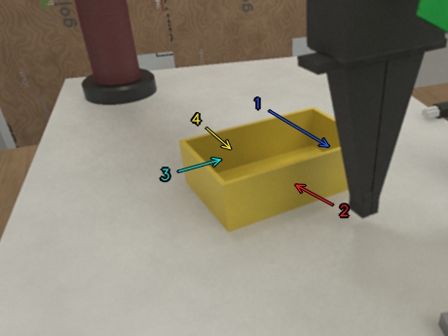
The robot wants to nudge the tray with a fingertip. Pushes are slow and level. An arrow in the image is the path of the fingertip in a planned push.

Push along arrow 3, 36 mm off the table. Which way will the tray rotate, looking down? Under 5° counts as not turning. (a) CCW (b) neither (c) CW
b
